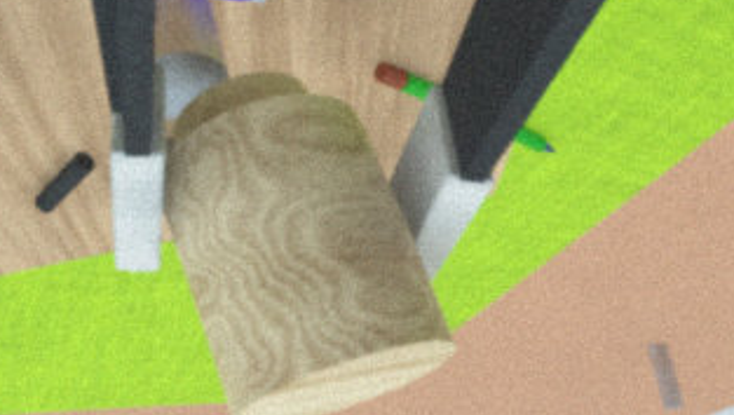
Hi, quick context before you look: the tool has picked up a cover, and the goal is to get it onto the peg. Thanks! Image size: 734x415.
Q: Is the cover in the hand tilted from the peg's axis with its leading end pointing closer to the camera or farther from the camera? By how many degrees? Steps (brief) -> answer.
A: If it were straight, the cover would be seen about 53° from end-on
It's seen about 59° from end-on
Its back end leans 59 - 53 = 6° farther from the camera, so its leading end points closer to the camera
Answer: closer, 6 deg
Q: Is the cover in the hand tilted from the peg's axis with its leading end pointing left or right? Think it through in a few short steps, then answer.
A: Leading end at (240, 114)
50 mm back along its center line: (322, 321)
If it were straight, that would be at (285, 322)
The difference has a component of 38.8 px right
At about 5.15 px/mm, that's 38.8 / 5.15 = 7.5 mm
Its back end leans asin(7.5 / 50) = 9° that way, so its leading end points left
Answer: left
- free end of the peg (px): (176, 86)
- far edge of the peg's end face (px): (184, 116)
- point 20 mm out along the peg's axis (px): (190, 157)
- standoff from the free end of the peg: 10.4 mm
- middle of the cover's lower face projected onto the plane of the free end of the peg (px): (232, 78)
